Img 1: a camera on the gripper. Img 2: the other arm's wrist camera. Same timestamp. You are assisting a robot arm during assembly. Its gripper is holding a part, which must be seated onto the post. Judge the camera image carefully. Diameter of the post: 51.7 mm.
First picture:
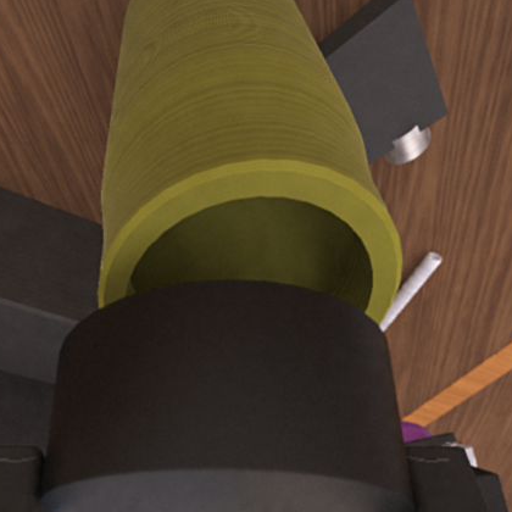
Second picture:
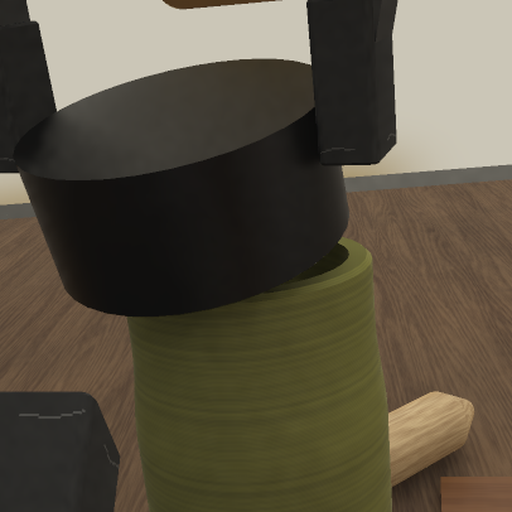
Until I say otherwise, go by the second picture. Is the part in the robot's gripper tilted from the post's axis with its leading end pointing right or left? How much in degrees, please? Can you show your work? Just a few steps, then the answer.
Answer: Leading end at (204, 237)
20 mm back along its center line: (178, 139)
If it were straight, that would be at (192, 132)
The difference has a component of 14.1 px left
At about 5.45 px/mm, that's 14.1 / 5.45 = 2.6 mm
Its back end leans asin(2.6 / 20) = 7° that way, so its leading end points right
=> 7° right

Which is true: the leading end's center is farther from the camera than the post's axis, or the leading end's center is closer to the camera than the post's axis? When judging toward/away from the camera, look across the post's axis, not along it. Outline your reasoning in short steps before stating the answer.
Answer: The second picture: leading end at (204, 237), post at (246, 260)
The first picture: leading end at (217, 376), post at (244, 311)
Let g be the gap along the axis, d the offset away from the second picture's camera, and s the offset to the right in the second picture
s ≈ -7.8 mm
In the second picture it looks 5.3 mm out along the axis: 0.97 g + 0.25 d + 0.01 s = 5.3
In the first picture it looks 10.6 mm out along the axis: 0.68 g - 0.73 d - 0.12 s = 10.6
Solving: g = 7.2 mm, d = -6.5 mm
=> Closer

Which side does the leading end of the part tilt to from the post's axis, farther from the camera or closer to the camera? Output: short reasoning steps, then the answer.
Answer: If it were straight, the part would be seen about 77° from end-on
It's seen about 65° from end-on
Its back end leans 77 - 65 = 12° closer to the camera, so its leading end points farther from the camera
=> Farther
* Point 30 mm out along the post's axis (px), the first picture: (266, 458)
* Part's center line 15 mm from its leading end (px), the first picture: (217, 455)
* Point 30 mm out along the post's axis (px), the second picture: (231, 110)
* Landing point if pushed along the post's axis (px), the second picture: (209, 272)
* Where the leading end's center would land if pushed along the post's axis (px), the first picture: (214, 348)

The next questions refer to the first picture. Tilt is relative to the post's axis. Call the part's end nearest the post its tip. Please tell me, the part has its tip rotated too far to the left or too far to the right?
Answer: Too far to the right.

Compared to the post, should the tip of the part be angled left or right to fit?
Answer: Left.
